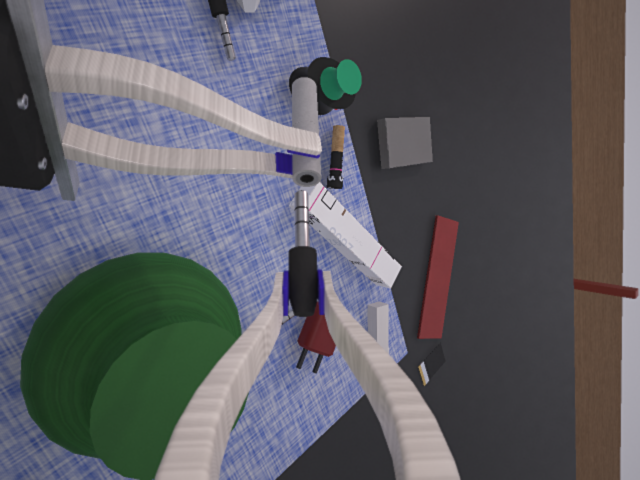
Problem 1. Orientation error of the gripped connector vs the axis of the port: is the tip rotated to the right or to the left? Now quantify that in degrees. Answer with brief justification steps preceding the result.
Tip at (301, 192)
50 mm back along its center line: (303, 297)
If it were straight, that would be at (303, 297)
The difference has a component of 0.0 px to the right
At about 2.52 px/mm, that's 0.0 / 2.52 = 0.0 mm
Its rear end leans asin(0.0 / 50) = 0° that way
Answer: 0°
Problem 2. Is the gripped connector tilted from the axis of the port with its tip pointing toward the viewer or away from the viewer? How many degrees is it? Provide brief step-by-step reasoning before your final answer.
If it were straight, the gripped connector would be seen about 56° from end-on
It's seen about 56° from end-on
Its rear end leans 56 - 56 = 0°
Answer: 0°
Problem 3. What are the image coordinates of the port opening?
(306, 178)
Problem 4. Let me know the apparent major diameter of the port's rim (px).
14 px
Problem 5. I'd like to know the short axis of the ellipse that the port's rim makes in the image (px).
8 px
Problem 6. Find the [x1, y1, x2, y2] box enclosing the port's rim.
[299, 174, 314, 182]
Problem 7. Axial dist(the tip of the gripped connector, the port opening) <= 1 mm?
No
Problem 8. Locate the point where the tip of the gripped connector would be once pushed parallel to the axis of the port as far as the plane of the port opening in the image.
(300, 175)
